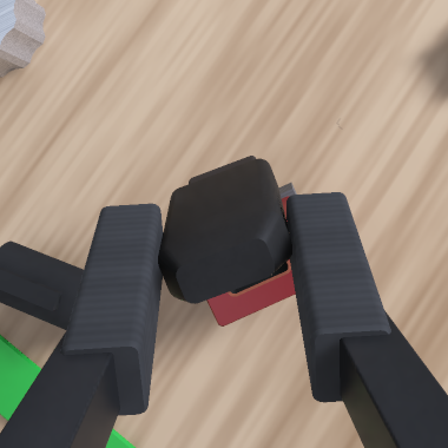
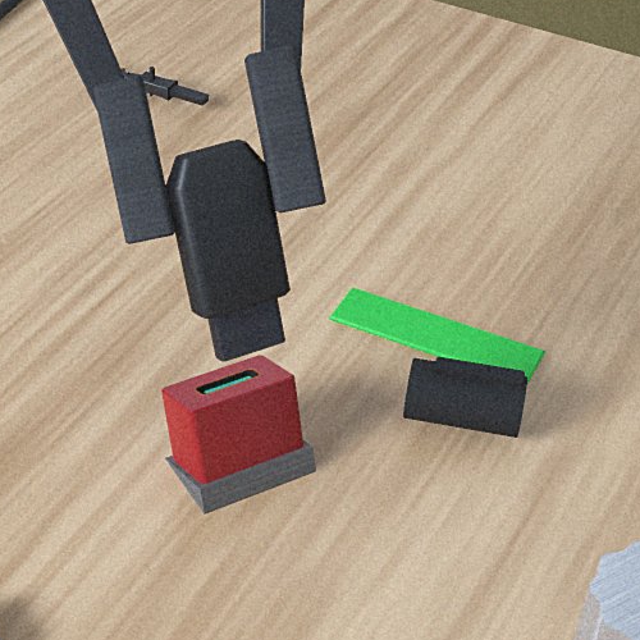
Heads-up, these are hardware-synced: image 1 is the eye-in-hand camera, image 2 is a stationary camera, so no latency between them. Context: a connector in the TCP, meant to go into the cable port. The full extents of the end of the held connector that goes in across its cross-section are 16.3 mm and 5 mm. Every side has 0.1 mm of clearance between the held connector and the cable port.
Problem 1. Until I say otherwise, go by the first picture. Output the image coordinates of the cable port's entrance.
[256, 273]
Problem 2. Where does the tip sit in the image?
[224, 176]
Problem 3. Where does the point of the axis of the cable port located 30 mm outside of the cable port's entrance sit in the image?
[256, 328]
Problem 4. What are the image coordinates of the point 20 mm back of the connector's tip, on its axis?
[225, 208]
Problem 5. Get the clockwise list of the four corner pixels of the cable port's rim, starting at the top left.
[223, 277], [281, 251], [290, 269], [232, 295]
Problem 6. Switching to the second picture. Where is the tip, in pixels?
[250, 349]
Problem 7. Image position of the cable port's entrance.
[227, 381]
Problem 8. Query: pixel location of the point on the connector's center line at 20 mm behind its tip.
[234, 267]
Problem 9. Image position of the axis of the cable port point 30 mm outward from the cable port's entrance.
[210, 272]
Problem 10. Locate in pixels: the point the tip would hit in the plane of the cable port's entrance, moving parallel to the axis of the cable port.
[262, 431]
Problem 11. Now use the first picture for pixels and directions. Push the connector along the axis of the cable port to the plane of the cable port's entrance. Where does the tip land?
[228, 155]
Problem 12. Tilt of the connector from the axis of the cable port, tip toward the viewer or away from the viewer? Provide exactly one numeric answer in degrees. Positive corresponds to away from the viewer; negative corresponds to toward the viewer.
-4
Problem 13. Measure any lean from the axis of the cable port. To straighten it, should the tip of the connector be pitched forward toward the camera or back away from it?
The tip should be pitched back away from the camera.
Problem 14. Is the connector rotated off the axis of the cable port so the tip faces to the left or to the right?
Left
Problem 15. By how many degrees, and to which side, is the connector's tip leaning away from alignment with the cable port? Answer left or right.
3 degrees, left
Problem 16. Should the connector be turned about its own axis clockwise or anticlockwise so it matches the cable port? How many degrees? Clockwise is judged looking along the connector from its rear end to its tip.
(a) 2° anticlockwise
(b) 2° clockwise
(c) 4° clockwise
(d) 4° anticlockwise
d
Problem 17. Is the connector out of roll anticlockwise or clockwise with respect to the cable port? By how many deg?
Clockwise, 4°
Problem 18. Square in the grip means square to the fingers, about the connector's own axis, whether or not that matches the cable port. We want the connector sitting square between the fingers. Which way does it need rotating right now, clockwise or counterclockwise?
It needs rotating clockwise, by 18°.
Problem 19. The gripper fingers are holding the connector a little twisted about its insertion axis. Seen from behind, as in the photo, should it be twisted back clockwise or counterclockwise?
Clockwise
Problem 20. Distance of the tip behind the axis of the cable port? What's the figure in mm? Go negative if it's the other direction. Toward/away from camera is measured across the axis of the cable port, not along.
-30.3
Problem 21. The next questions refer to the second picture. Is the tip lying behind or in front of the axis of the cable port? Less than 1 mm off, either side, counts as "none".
In front
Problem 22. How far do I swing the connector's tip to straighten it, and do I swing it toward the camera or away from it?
4°, away from the camera
